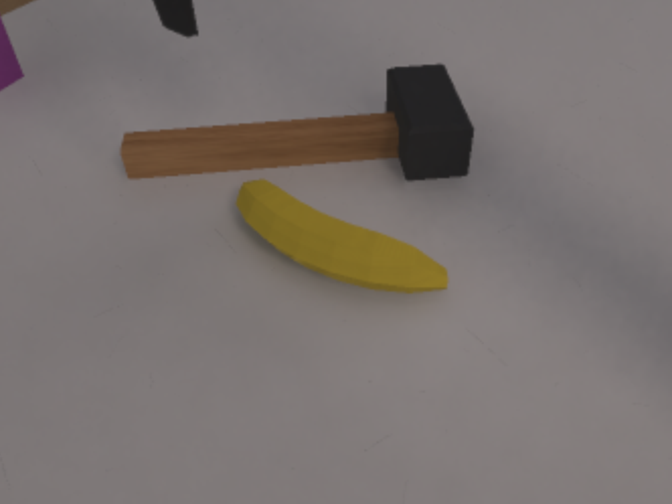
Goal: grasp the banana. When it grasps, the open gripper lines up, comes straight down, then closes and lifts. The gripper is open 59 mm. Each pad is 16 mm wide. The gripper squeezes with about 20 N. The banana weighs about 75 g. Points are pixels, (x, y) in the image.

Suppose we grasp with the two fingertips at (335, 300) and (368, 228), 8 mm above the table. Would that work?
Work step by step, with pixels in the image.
Way in: clear.
The fingers overlap it by 20 mm from their tips.
Width at the pads: 33 mm
Once gripped, the pads press on it about 5° from head-on.
Weight: about 75 g
Center of mass: (320, 236), 22 mm horizontally from the middle of where it's gripped
The pads can hold that.
Answer: Yes.
